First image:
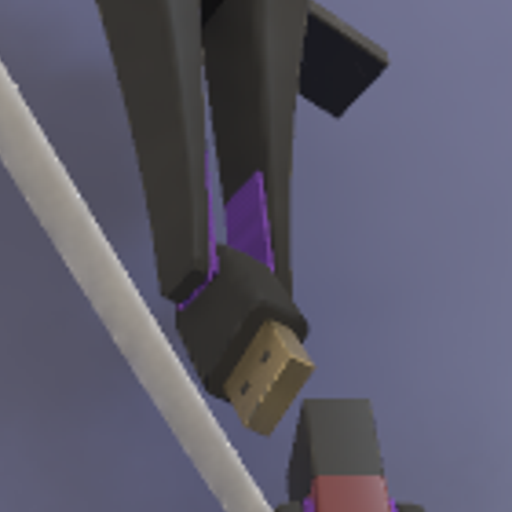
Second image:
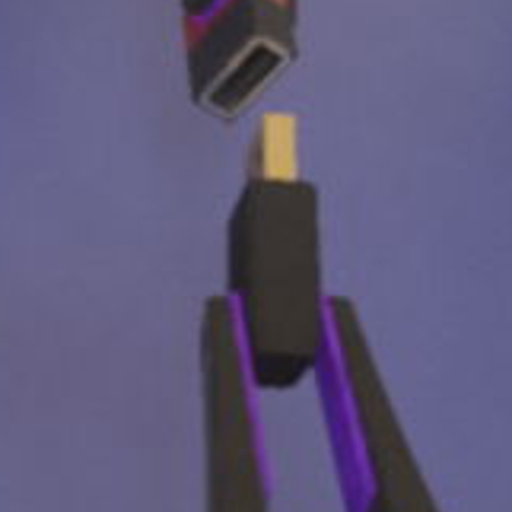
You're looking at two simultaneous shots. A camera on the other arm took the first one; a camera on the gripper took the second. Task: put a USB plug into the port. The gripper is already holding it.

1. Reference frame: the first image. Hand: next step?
Swing the USB plug's rear end 12.3 degrees to the right and 15.4 degrees nearer to the camera, pivoting on its tip. Twist it 29.3 degrees clockwise, as seen from its rear end. Move the USB plug 5 mm to the right. Then slide it straight in.
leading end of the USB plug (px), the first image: (279, 397)
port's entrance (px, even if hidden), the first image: (326, 438)
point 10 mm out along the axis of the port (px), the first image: (317, 383)
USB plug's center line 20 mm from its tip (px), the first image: (242, 334)
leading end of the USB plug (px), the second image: (268, 136)
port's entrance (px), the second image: (244, 78)
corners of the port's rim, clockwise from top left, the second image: (259, 40), (285, 57), (230, 114), (205, 99)
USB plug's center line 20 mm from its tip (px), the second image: (271, 253)
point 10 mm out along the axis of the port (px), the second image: (251, 117)
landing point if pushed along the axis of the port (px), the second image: (261, 101)
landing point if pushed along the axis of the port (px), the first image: (285, 447)

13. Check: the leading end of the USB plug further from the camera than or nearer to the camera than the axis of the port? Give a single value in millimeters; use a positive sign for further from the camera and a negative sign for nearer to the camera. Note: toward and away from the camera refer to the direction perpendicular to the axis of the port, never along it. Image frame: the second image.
5

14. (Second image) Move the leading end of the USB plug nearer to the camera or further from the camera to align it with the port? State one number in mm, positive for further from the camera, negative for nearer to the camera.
-5
